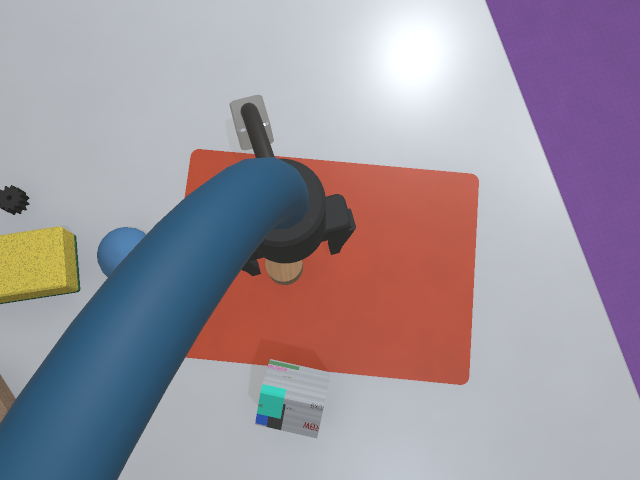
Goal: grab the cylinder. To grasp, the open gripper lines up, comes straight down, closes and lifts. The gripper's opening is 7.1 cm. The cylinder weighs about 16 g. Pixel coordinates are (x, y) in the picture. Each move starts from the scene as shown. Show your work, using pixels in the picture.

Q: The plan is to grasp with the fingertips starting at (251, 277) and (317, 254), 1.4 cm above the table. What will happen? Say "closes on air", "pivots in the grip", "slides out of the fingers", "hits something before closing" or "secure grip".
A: Way in: clear.
The fingers overlap it by 1.1 cm from their tips.
Width at the pads: 3.6 cm
Once gripped, the pads press on it head-on.
Weight: about 16 g
Center of mass: (284, 265), 0.1 cm horizontally from the middle of where it's gripped
The pads can hold that.
Answer: secure grip

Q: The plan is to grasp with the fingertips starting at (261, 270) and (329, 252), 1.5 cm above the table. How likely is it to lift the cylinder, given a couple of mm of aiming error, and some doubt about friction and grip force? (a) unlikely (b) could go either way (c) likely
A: Way in: clear.
The fingers overlap it by 0.9 cm from their tips.
Width at the pads: 3.6 cm
Once gripped, the pads press on it head-on.
Weight: about 16 g
Center of mass: (284, 265), 0.0 cm horizontally from the middle of where it's gripped
The pads can hold that.
Answer: c

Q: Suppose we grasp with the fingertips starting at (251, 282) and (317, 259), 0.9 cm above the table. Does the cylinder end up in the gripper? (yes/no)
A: Way in: clear.
The fingers overlap it by 1.6 cm from their tips.
Width at the pads: 3.6 cm
Once gripped, the pads press on it head-on.
Weight: about 16 g
Center of mass: (284, 265), 0.5 cm horizontally from the middle of where it's gripped
The pads can hold that.
Answer: yes
